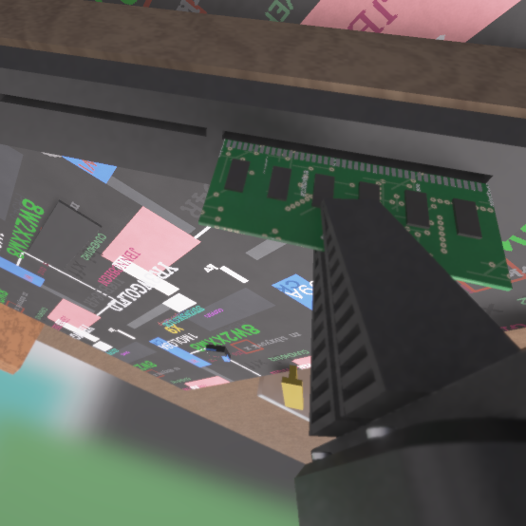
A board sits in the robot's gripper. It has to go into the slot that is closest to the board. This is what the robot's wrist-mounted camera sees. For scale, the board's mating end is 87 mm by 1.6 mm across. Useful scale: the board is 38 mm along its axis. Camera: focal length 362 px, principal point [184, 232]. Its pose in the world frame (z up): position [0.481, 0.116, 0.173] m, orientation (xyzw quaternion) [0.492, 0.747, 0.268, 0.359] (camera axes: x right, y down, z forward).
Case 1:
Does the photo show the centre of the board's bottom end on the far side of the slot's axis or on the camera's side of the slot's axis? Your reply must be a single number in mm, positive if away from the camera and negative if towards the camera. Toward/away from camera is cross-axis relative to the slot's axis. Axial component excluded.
0.4

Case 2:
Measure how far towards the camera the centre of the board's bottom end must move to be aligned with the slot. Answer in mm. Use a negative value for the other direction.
0.4

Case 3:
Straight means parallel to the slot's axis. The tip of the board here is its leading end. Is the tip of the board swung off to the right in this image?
Yes.

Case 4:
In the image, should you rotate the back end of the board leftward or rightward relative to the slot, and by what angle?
Rightward, 1.7°

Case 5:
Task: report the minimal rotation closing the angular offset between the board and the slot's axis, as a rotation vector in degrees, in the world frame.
[1, -5, 0]

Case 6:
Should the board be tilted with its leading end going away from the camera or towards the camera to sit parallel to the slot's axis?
Away

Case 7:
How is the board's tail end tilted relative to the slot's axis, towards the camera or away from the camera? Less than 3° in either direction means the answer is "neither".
Away

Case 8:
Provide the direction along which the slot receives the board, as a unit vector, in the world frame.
[0.00, 0.00, -1.00]
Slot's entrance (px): [347, 156]
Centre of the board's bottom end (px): [347, 161]
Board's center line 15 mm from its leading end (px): [346, 194]
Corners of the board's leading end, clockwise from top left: [230, 139], [481, 182], [478, 185], [229, 143]
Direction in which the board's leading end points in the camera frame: [0.27, -0.81, 0.52]
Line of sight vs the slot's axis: 38.0°
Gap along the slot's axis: 2.5 mm
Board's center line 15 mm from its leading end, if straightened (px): [347, 191]
